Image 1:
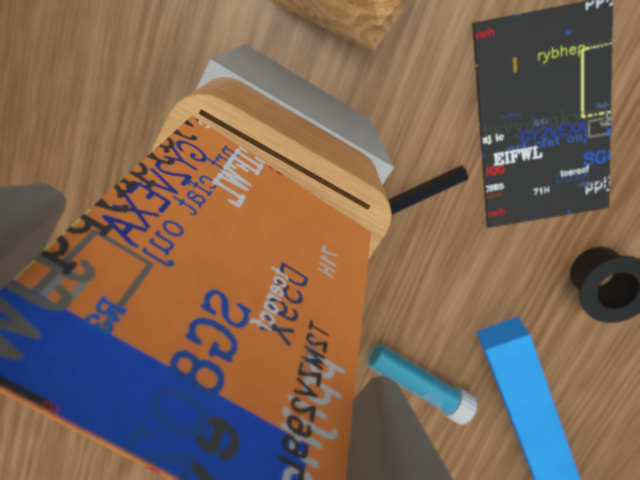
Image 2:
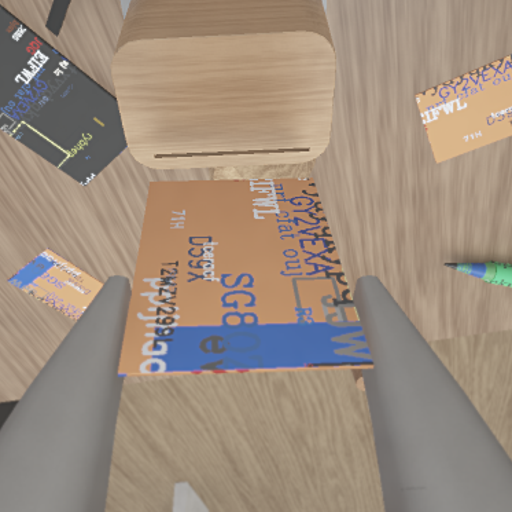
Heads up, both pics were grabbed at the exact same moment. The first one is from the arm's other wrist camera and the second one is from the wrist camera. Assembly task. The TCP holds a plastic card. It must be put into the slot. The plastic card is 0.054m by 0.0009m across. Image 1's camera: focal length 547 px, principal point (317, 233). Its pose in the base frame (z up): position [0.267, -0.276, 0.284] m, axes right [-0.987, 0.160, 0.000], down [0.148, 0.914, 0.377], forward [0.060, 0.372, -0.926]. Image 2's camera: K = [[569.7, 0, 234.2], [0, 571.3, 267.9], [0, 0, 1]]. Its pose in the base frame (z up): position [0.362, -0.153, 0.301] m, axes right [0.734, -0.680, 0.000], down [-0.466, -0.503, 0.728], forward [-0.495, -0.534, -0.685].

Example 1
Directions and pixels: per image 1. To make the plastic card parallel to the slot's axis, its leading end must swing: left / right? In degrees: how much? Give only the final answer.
8° left

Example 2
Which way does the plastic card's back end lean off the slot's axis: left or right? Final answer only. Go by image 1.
Left

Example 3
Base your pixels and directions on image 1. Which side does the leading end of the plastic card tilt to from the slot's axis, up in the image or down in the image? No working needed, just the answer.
Up

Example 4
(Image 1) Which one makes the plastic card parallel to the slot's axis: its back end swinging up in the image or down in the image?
Up

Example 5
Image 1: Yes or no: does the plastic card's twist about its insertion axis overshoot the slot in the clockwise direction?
Yes

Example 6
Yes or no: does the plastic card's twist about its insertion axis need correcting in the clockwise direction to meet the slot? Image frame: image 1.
No
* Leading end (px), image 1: (283, 176)
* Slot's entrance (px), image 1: (287, 161)
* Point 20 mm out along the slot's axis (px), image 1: (283, 181)
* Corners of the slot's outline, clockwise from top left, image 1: (203, 110), (368, 204), (365, 208), (200, 115)
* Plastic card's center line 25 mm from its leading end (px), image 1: (261, 223)
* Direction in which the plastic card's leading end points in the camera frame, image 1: [0.14, -0.49, 0.86]
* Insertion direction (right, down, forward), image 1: [0.00, -0.38, 0.93]
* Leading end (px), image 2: (231, 180)
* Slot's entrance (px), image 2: (231, 152)
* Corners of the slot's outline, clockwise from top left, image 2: (156, 154), (307, 147), (307, 151), (156, 158)
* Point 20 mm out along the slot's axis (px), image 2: (231, 189)
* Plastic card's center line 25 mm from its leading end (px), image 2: (234, 220)
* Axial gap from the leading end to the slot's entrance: 15.6 mm
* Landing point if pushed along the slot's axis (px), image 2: (231, 152)
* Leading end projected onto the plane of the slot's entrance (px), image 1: (286, 161)
